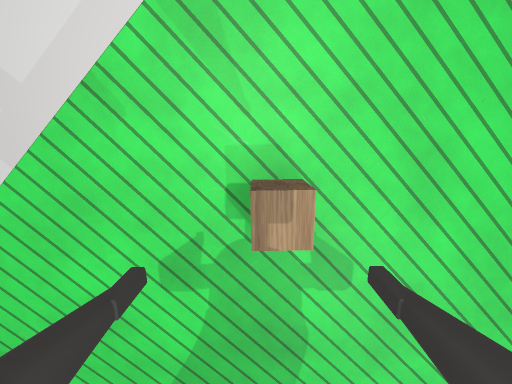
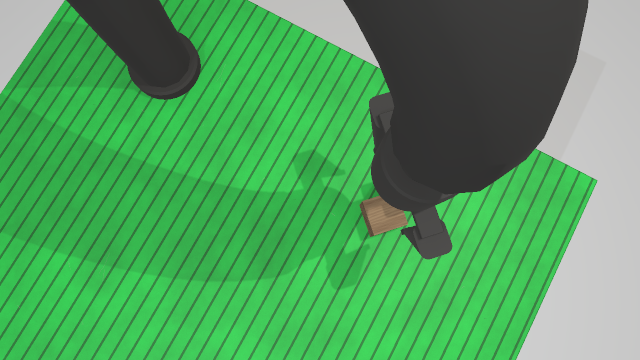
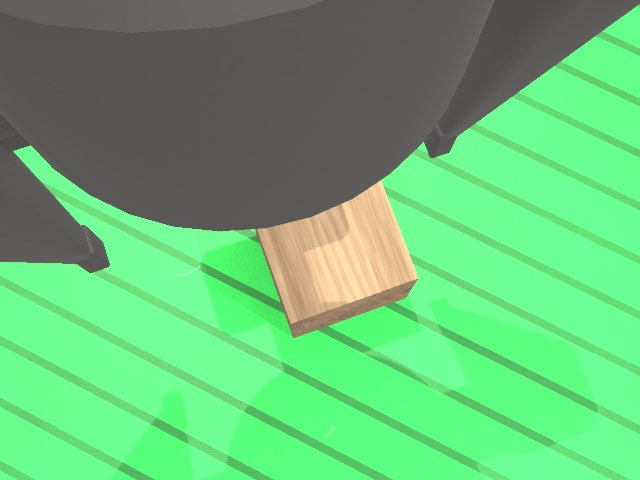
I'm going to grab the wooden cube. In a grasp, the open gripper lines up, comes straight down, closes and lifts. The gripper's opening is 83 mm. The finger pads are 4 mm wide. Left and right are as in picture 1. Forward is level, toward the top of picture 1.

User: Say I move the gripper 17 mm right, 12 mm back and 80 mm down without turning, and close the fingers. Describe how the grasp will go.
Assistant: It's held firmly, and lifts cleanly.
